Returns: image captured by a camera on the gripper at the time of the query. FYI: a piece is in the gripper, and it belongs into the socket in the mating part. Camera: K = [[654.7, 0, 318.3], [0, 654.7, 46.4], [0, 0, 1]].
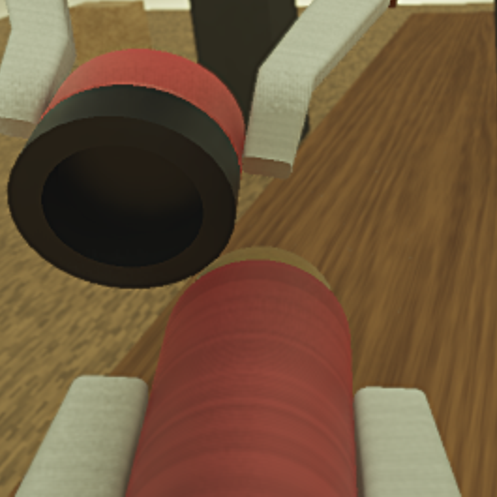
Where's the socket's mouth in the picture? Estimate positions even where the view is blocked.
(123, 209)
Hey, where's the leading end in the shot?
(261, 311)
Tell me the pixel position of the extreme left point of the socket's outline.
(41, 197)
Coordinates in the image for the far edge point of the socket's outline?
(116, 266)
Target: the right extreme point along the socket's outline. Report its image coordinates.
(202, 221)
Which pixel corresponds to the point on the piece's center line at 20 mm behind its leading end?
(253, 395)
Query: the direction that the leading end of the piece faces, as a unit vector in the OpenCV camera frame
[-0.03, -0.19, 0.98]
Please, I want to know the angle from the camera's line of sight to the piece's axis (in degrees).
33.3
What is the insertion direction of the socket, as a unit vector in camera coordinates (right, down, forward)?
[-0.03, -0.47, 0.88]
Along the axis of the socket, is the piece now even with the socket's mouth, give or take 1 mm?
no
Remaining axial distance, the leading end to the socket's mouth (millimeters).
11.2 mm
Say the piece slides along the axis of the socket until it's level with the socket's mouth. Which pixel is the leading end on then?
(264, 262)
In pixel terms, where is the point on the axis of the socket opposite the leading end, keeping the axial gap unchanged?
(107, 257)
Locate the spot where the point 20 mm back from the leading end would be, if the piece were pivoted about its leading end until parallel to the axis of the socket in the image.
(254, 426)
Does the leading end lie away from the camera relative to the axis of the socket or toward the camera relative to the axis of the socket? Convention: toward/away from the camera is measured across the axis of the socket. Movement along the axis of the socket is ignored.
away
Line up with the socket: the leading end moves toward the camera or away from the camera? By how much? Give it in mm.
7.8 mm toward
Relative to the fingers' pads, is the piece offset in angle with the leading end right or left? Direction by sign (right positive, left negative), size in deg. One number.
+1.8
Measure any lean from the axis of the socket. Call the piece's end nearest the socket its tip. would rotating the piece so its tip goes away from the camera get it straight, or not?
no
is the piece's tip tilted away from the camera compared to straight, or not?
yes
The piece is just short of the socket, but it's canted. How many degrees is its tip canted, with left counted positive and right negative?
-3.7°
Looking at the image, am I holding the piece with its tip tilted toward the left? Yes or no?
No
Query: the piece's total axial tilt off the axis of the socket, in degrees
16.9
